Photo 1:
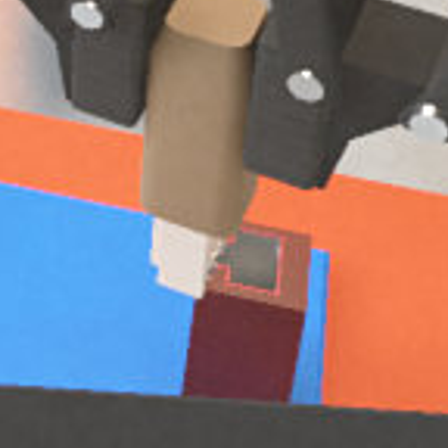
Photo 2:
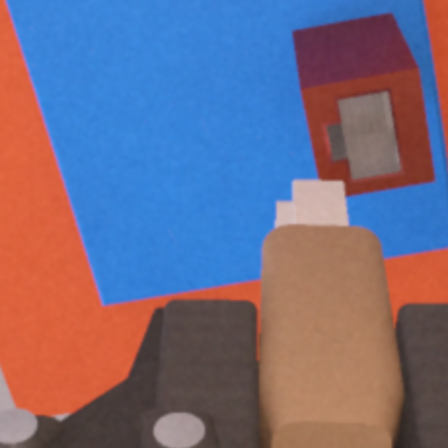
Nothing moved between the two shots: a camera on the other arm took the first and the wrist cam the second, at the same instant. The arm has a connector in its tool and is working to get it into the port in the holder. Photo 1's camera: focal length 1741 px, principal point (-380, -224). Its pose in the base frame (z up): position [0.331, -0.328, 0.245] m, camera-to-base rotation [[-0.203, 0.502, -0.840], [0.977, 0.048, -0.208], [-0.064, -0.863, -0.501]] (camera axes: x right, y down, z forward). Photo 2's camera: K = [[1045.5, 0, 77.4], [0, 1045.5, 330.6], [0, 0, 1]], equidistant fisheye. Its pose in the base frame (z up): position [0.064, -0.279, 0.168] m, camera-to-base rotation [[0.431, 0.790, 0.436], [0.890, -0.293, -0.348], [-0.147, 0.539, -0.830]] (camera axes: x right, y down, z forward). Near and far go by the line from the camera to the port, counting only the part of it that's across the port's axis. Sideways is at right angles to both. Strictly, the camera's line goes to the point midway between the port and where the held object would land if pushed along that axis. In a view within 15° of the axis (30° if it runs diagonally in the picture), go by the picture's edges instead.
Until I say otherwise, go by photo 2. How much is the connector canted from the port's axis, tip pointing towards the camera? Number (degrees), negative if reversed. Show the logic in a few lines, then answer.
Tip at (316, 217)
30 mm back along its center line: (324, 347)
If it were straight, that would be at (329, 338)
The difference has a component of 8.2 px away from the camera
At about 7.53 px/mm, that's 8.2 / 7.53 = 1.1 mm
Its tail end leans asin(1.1 / 30) = 2° that way, so its tip points towards the camera
=> 2
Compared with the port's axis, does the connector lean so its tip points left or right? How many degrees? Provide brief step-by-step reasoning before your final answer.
Tip at (316, 217)
30 mm back along its center line: (324, 347)
If it were straight, that would be at (329, 338)
The difference has a component of 6.9 px left
At about 8.92 px/mm, that's 6.9 / 8.92 = 0.8 mm
Its tail end leans asin(0.8 / 30) = 2° that way, so its tip points right
=> 2° right
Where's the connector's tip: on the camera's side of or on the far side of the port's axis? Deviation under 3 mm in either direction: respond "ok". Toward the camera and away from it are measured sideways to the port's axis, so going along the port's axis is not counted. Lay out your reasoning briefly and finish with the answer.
Photo 2: tip at (316, 217), port at (369, 136)
Photo 1: tip at (191, 266), port at (255, 260)
Let g be the gap along the axis, d the offset away from photo 2's camera, and s the offset to the right in photo 2
s ≈ -9.2 mm
In photo 2 it looks 8.8 mm out along the axis: 0.39 g + 0.92 d + 0.08 s = 8.8
In photo 1 it looks -3.1 mm out along the axis: 0.72 g - 0.69 d + 0.03 s = -3.1
Solving: g = 4.3 mm, d = 8.6 mm
=> Far side
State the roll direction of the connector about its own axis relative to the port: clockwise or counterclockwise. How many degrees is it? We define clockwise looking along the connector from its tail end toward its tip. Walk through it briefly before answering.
Across its tip, its midline runs from (284, 217) to (348, 219)
Matched to the port, that would run from (284, 223) to (348, 212)
So it's rolled about 12° clockwise
=> 12° clockwise
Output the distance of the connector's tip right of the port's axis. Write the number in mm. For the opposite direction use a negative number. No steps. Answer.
-9.2
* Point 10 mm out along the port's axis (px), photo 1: (262, 213)
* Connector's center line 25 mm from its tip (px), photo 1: (203, 146)
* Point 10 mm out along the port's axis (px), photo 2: (377, 165)
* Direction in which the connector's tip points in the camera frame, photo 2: [0.16, -0.57, 0.80]
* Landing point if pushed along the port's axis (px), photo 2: (314, 204)
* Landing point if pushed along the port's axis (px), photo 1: (188, 286)
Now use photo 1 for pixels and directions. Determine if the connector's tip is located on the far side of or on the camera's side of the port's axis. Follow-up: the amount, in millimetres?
8.8 mm to the camera's side
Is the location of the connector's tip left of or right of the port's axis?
Left
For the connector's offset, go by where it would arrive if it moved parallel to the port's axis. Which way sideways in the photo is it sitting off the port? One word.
left
